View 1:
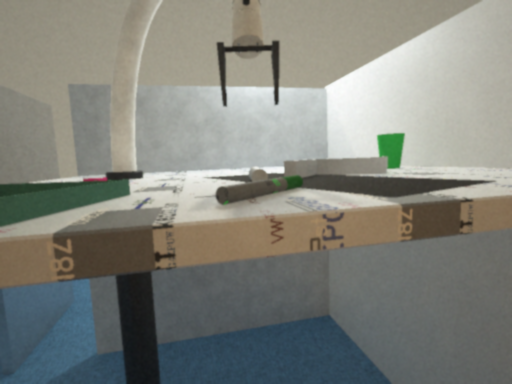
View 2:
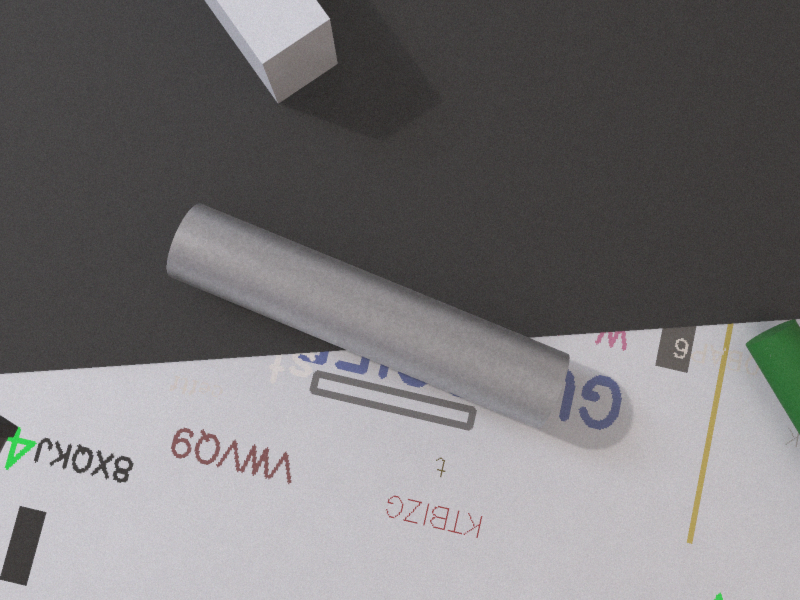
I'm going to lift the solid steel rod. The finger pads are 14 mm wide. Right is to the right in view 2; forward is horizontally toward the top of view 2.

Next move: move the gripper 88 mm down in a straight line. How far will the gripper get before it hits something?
All the way
